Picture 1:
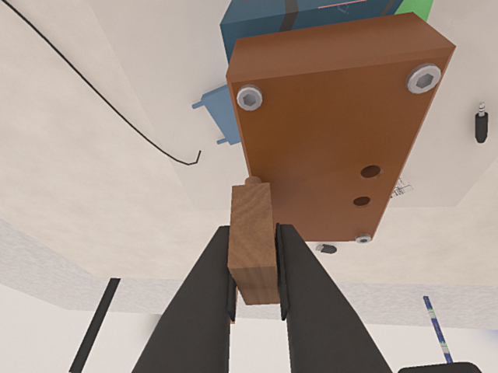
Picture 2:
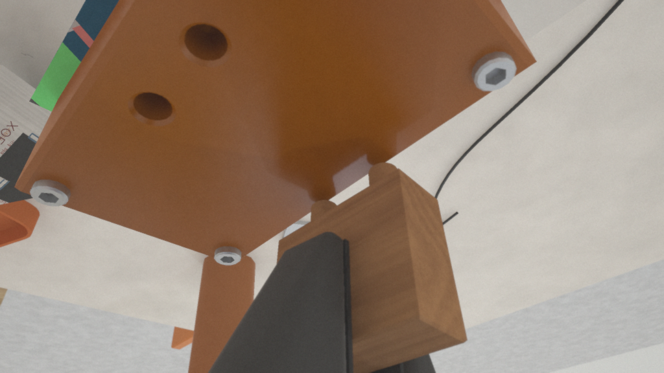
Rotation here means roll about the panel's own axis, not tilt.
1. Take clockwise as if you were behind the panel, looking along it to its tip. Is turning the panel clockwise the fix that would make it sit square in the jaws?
yes
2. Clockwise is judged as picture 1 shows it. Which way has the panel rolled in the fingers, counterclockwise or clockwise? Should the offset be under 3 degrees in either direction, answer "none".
counterclockwise
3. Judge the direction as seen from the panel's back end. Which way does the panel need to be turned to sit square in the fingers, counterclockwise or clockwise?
clockwise
